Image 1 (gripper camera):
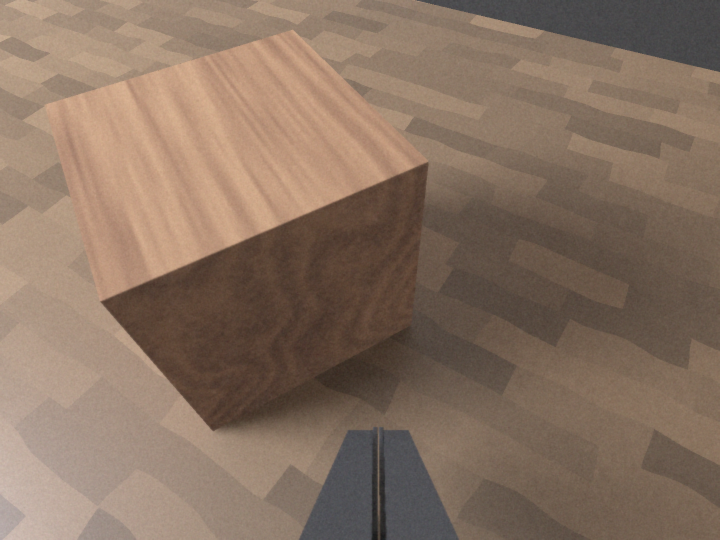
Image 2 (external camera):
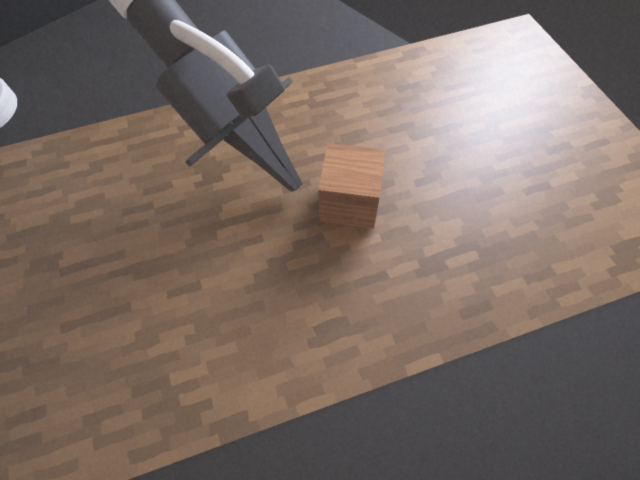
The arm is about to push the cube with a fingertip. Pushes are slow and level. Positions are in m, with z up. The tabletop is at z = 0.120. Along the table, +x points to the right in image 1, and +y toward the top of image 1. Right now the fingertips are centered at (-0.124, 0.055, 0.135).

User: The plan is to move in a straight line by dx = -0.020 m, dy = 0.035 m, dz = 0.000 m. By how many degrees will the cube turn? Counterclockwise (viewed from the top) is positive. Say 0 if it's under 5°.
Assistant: 0
